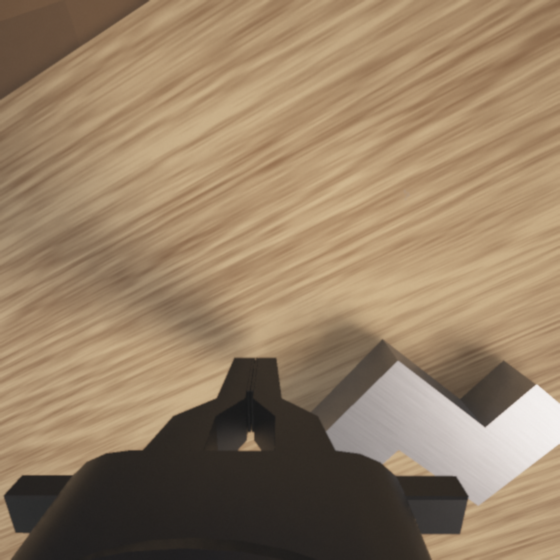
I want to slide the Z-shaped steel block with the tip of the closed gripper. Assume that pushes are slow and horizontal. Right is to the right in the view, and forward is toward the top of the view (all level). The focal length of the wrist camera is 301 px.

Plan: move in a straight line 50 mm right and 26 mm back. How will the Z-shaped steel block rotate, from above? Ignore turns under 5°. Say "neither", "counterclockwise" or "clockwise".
counterclockwise

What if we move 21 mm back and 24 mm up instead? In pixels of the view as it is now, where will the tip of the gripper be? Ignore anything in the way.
[251, 471]
